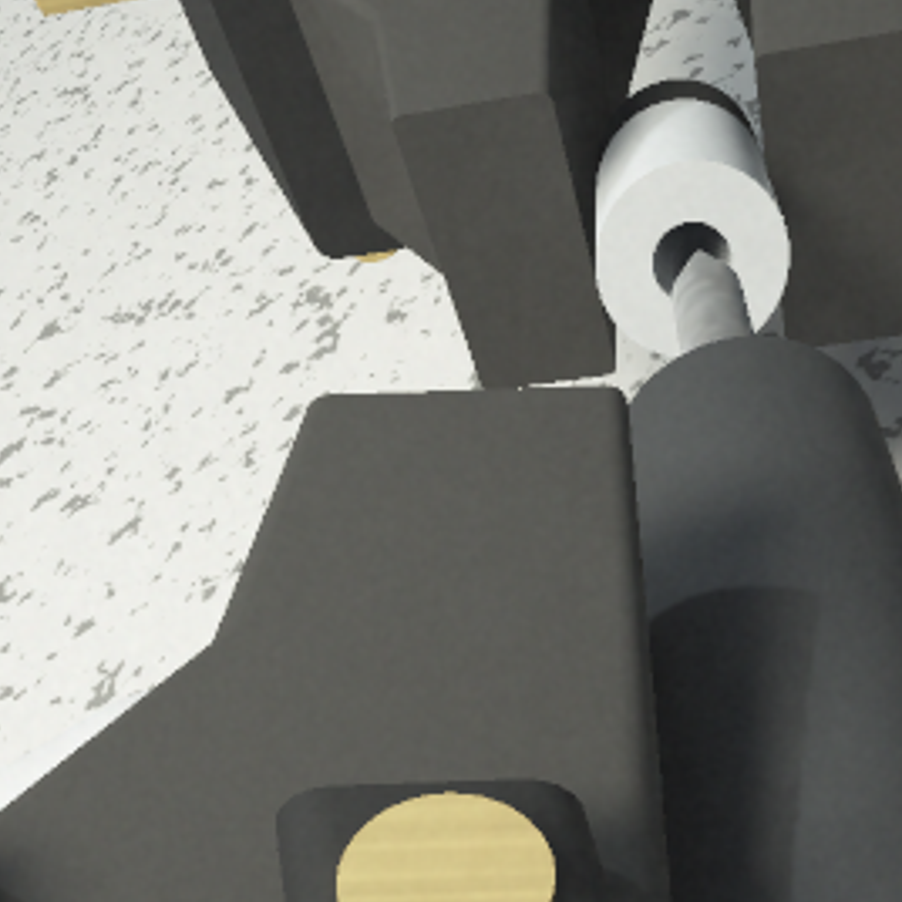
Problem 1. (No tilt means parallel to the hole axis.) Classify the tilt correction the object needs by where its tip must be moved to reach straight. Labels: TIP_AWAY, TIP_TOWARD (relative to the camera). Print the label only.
TIP_AWAY

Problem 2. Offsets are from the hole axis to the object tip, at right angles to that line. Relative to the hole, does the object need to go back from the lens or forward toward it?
Back from the lens, 2.5 mm.

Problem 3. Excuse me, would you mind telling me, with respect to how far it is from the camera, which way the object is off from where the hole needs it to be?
Too near the camera
